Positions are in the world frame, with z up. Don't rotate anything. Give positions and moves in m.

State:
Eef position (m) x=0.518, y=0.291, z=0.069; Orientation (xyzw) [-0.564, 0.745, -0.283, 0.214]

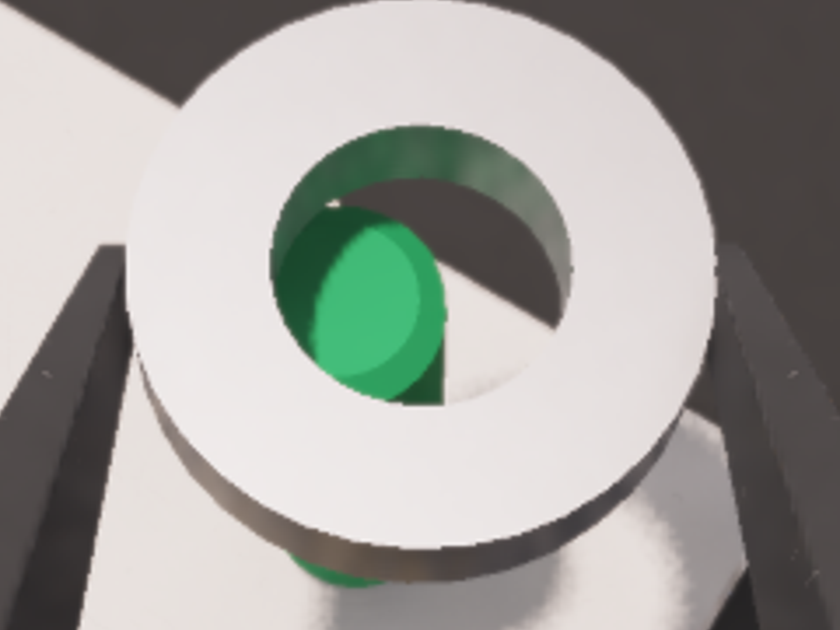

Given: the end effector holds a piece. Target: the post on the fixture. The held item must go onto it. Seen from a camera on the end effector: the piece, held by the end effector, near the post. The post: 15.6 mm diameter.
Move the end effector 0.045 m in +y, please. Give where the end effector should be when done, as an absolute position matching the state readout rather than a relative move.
x=0.518, y=0.336, z=0.069
